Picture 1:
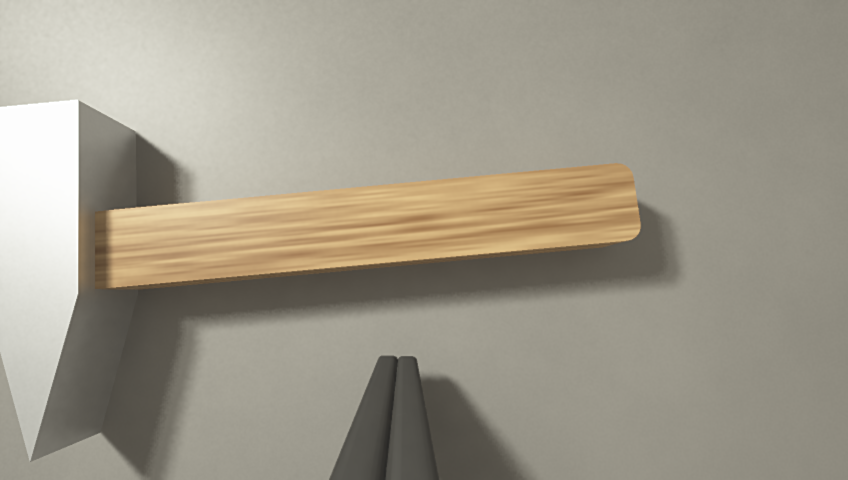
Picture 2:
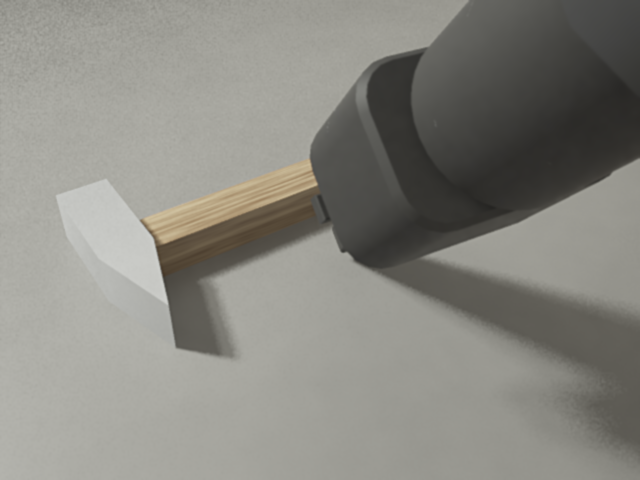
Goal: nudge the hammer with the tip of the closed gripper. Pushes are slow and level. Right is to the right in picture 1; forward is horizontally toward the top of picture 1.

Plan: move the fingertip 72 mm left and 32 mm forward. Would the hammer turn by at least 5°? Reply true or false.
true
